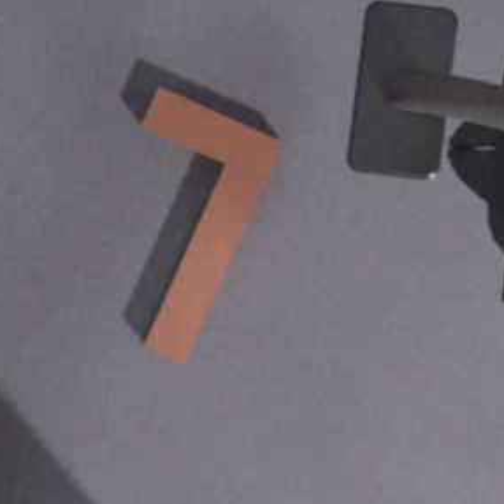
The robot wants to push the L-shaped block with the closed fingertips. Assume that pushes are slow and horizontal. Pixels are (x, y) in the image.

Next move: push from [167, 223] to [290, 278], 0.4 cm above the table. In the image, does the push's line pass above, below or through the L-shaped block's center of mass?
Below it

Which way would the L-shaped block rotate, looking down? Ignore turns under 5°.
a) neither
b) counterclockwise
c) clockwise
b
